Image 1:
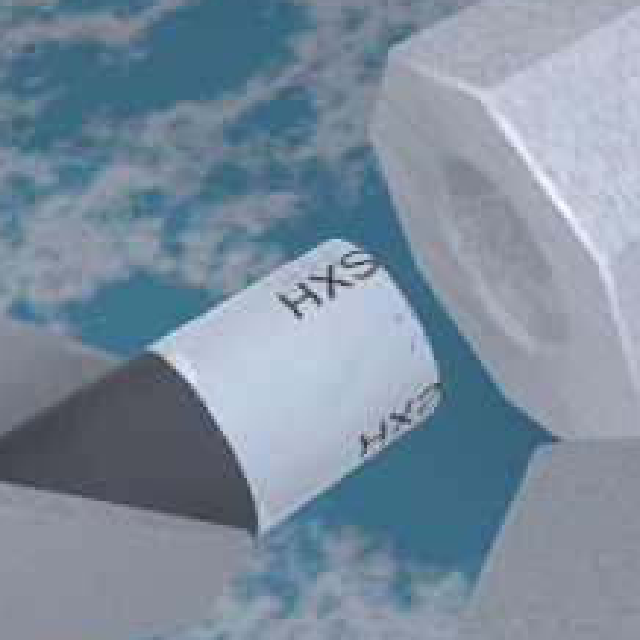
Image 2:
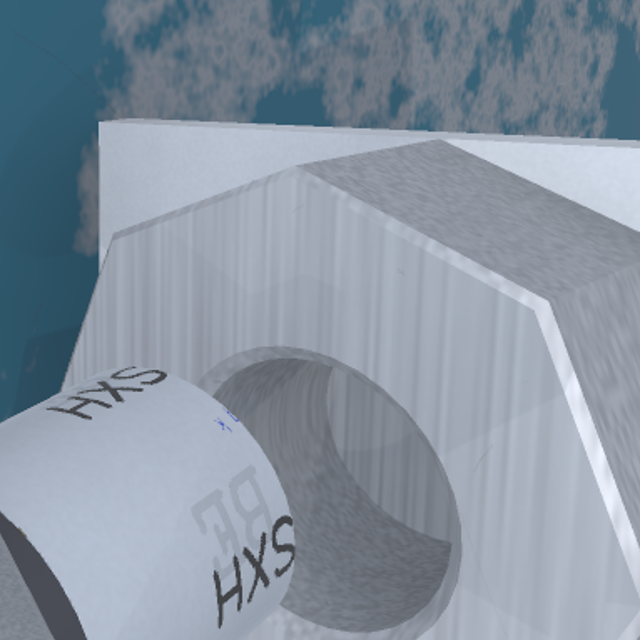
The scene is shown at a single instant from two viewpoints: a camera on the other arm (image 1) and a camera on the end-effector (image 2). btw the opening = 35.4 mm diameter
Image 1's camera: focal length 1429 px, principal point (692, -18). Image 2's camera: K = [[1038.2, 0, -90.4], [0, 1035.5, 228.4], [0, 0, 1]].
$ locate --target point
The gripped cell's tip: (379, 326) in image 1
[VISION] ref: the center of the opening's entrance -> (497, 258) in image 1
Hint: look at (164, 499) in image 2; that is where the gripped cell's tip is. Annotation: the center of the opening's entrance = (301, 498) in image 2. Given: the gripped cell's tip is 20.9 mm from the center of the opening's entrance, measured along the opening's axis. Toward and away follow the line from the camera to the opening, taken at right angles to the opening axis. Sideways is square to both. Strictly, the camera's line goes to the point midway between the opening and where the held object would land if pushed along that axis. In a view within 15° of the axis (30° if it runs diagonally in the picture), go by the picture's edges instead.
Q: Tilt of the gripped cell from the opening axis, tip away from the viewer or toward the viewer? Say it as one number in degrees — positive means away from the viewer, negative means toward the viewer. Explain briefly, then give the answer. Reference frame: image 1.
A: If it were straight, the gripped cell would be seen about 76° from end-on
It's seen about 69° from end-on
Its rear end leans 76 - 69 = 7° toward the viewer, so its tip points away from the viewer
Answer: 7
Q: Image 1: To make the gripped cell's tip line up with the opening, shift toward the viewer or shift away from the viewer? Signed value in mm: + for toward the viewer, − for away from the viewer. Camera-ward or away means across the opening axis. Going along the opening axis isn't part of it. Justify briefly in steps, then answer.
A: Image 1: tip at (379, 326), opening at (497, 258)
Image 2: tip at (164, 499), opening at (301, 498)
Let g be the gap along the axis, d the offset away from image 1's camera, and s the offset downward in image 1
s ≈ -1.0 mm
In image 1 it looks 22.0 mm out along the axis: 0.94 g + 0.33 d = 22.0
In image 2 it looks -6.9 mm across the axis (down is positive): -0.97 d + 0.25 s = -6.9
Solving: g = 21.0 mm, d = 6.9 mm
Answer: 6.9
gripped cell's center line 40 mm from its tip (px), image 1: (157, 470)
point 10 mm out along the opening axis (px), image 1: (448, 290)
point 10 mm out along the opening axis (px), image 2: (255, 523)
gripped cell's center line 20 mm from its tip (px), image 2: (55, 574)
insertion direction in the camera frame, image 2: [0.79, -0.14, 0.60]
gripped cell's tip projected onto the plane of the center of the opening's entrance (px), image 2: (267, 452)
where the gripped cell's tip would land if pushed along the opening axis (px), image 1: (483, 260)
